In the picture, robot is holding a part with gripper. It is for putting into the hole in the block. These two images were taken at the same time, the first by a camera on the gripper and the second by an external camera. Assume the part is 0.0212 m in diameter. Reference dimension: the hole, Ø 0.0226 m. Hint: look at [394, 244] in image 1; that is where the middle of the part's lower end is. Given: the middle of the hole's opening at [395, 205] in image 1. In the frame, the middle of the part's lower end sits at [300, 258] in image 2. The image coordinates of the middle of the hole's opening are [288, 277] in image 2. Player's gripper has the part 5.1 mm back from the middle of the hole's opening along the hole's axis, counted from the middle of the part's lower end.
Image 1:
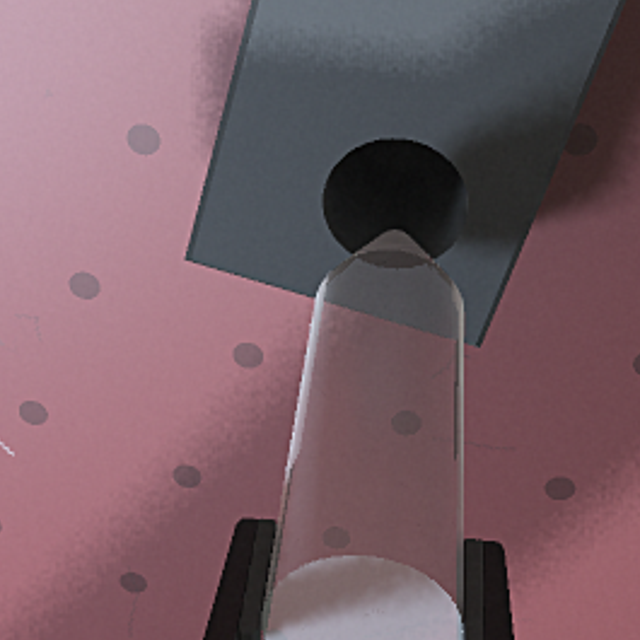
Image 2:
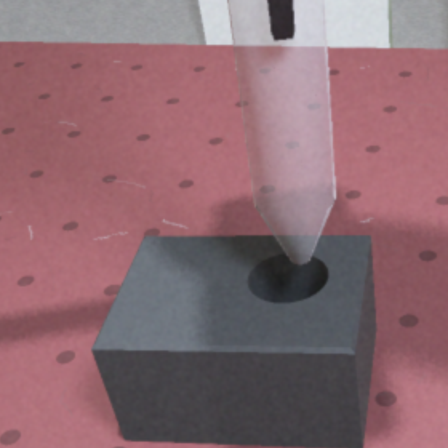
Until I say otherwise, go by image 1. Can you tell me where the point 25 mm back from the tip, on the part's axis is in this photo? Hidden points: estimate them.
[386, 337]
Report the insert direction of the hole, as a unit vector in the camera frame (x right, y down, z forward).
[0.12, -0.53, 0.84]
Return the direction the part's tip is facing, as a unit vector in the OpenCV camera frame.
[0.09, -0.56, 0.83]
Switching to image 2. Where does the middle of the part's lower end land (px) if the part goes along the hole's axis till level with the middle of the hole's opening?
[302, 273]
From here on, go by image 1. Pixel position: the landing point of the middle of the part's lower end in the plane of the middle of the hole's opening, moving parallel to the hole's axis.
[397, 228]
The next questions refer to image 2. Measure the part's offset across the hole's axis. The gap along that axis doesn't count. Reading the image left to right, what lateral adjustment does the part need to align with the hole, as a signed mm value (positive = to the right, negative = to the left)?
-4 mm
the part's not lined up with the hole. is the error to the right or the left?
to the right
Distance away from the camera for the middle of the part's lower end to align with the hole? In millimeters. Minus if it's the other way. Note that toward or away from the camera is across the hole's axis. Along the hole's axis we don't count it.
-1
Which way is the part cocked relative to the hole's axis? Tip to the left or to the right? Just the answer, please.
Left
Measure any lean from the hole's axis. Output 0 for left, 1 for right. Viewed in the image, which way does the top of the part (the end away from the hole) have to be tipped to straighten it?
0
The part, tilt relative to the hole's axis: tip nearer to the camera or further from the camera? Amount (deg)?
1° nearer
